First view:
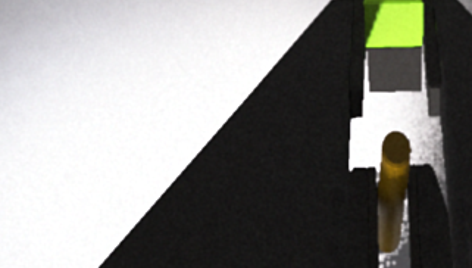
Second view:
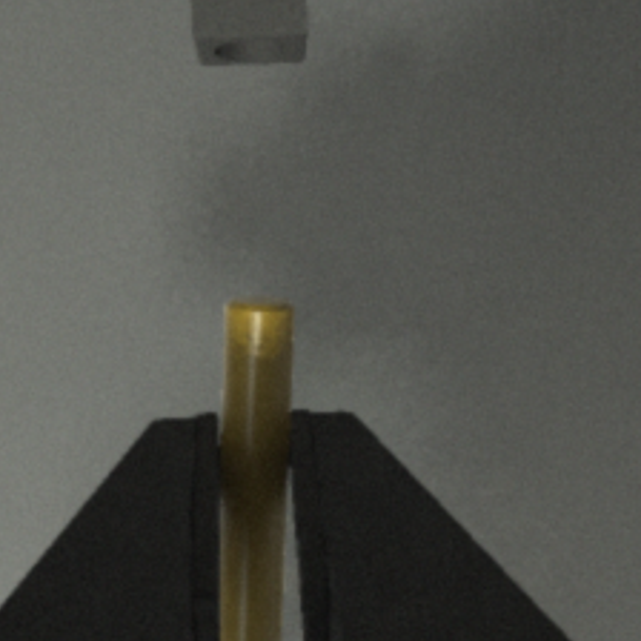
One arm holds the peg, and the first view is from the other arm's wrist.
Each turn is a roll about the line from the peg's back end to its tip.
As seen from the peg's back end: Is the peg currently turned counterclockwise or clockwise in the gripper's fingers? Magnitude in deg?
0°
